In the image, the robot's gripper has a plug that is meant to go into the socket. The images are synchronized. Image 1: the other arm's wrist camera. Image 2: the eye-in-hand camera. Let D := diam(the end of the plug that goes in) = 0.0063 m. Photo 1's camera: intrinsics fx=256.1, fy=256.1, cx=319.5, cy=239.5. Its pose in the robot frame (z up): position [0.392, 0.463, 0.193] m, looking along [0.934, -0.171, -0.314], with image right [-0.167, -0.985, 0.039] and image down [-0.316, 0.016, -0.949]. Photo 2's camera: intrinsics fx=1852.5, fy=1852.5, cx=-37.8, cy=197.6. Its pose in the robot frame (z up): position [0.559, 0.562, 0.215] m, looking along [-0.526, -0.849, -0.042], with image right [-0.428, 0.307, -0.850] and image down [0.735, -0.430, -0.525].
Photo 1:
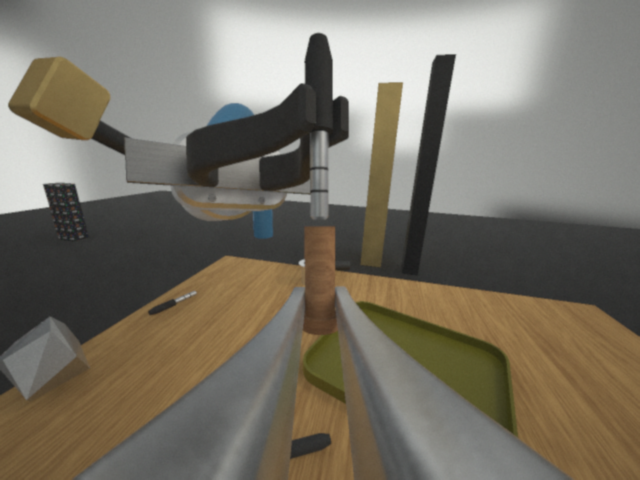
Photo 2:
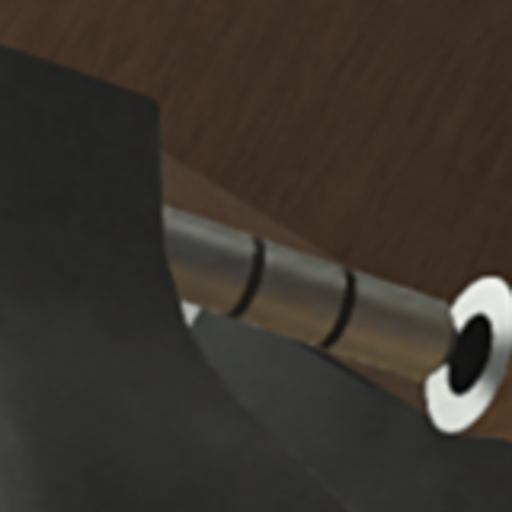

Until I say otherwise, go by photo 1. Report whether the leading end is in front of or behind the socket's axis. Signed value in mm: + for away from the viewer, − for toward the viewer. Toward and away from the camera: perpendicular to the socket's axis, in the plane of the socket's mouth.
0.0
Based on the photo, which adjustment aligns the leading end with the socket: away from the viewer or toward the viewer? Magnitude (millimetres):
0.0 mm
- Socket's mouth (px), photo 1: (319, 226)
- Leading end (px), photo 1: (319, 219)
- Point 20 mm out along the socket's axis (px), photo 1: (319, 168)
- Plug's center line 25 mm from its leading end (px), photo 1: (319, 146)
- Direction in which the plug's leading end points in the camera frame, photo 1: [0.01, 1.00, 0.06]
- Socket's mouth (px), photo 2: (470, 354)
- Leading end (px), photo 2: (441, 344)
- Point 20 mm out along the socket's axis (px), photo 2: (234, 274)
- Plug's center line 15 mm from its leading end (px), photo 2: (264, 284)
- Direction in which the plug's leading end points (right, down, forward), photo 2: [0.93, 0.31, 0.18]
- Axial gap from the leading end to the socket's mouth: 2.5 mm
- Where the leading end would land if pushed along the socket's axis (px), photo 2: (470, 354)
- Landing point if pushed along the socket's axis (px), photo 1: (319, 226)
